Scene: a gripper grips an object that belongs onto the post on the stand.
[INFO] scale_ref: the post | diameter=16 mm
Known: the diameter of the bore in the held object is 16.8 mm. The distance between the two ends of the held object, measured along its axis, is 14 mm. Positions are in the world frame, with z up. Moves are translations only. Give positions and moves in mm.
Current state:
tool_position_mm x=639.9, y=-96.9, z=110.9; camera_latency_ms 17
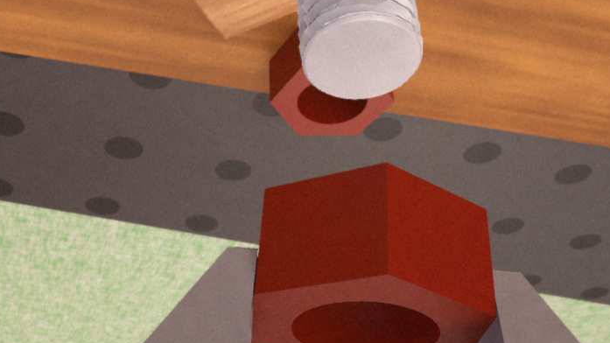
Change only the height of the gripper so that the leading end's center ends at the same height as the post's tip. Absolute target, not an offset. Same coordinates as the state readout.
x=639.9, y=-96.9, z=91.7

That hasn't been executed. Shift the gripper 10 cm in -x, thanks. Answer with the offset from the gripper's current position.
x=-100.0, y=0.0, z=0.0
